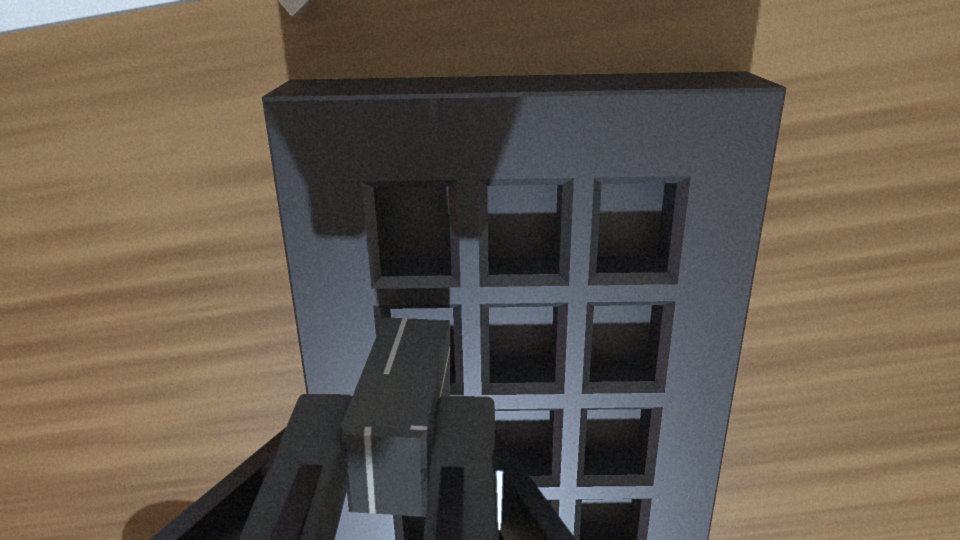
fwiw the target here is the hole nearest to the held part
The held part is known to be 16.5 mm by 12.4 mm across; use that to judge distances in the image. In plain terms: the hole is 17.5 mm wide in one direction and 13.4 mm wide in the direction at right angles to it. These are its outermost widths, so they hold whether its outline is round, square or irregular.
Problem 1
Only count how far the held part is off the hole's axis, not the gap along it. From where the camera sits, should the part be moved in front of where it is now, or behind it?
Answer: behind

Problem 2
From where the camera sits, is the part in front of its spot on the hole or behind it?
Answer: in front

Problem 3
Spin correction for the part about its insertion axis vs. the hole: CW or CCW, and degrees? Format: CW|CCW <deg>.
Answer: CCW 2

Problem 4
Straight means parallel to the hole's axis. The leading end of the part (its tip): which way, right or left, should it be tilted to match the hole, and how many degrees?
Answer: Left, 4°

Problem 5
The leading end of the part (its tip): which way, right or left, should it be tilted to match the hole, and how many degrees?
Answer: Left, 4°

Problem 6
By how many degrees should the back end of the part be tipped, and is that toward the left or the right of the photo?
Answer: 4°, toward the right.
